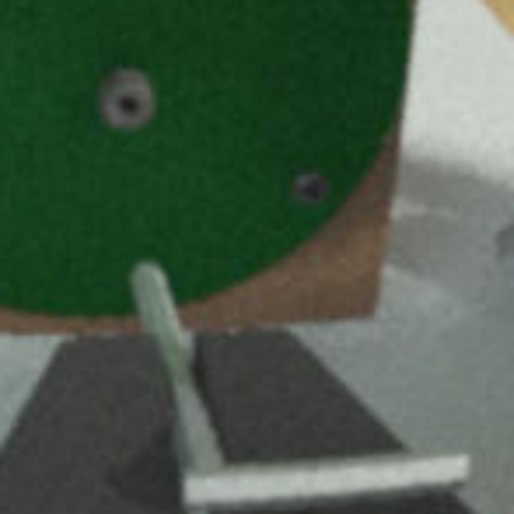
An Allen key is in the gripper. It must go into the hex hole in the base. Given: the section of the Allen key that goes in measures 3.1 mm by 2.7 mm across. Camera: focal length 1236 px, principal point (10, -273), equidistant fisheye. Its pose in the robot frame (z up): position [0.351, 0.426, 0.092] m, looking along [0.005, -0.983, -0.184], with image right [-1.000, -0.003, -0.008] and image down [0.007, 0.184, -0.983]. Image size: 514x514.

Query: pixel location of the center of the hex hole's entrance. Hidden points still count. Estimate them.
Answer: (127, 108)

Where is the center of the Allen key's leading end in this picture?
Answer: (146, 275)

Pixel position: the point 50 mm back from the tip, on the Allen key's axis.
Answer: (209, 493)

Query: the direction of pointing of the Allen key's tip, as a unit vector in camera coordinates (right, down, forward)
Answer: [0.02, 0.14, 0.99]

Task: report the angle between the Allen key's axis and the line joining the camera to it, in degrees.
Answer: 18 degrees

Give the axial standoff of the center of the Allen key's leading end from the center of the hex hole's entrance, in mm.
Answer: 44.9 mm

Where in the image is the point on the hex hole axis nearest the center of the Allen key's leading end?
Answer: (160, 304)

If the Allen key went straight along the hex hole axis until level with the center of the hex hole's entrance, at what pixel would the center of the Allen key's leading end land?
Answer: (115, 82)

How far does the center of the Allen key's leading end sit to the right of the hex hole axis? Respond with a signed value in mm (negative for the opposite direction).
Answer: -0.9

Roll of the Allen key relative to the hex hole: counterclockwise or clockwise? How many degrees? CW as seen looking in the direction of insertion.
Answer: Unclear from this view: somewhere between 31 degrees clockwise and 11 degrees counterclockwise. A closer look or another angle would help.

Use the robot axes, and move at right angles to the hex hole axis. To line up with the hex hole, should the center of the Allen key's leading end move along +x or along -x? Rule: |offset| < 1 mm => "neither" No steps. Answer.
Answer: -x

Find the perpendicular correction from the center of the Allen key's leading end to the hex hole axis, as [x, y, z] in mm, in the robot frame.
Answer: [-1.6, 0.0, -4.0]

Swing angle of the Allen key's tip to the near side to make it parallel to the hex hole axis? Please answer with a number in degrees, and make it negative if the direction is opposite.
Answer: 18

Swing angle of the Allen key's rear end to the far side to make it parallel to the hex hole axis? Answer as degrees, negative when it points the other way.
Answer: 18

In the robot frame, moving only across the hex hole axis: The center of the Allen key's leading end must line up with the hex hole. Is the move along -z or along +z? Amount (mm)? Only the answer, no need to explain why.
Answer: -z, 4.0 mm

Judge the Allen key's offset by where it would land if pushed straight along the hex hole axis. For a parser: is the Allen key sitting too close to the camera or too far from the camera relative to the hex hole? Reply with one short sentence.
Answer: It is too close to the camera.

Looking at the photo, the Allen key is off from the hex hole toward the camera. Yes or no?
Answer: Yes
